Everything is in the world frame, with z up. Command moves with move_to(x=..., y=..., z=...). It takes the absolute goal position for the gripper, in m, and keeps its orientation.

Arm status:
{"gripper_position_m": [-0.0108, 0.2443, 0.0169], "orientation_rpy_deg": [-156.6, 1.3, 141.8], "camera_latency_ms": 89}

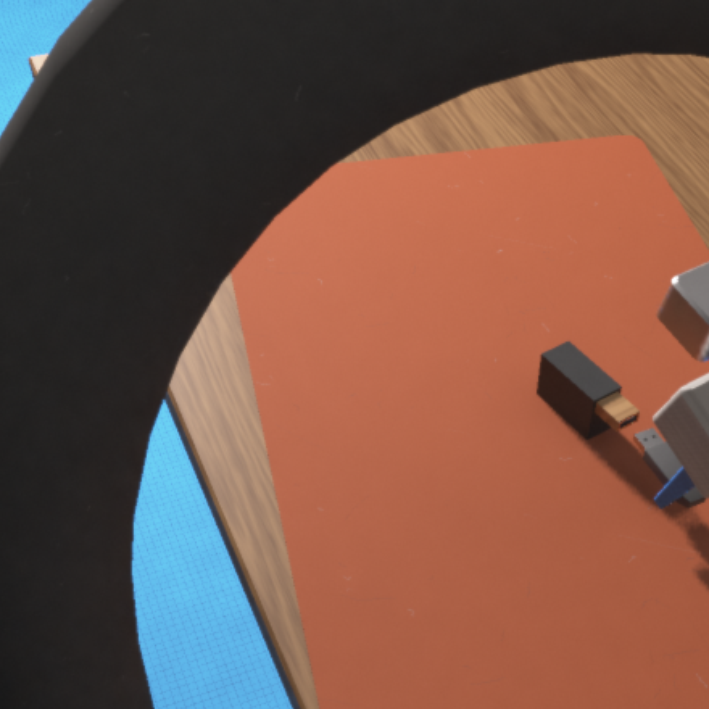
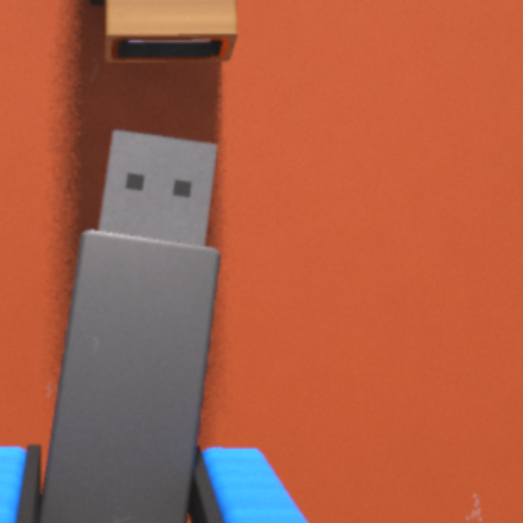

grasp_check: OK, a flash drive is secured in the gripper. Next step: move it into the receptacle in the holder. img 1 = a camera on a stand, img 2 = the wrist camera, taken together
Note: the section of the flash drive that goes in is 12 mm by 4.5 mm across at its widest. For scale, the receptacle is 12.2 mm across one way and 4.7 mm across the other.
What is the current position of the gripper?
[-0.0108, 0.2443, 0.0169]
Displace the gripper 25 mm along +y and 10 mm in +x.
move_to(x=-0.0008, y=0.2693, z=0.0169)
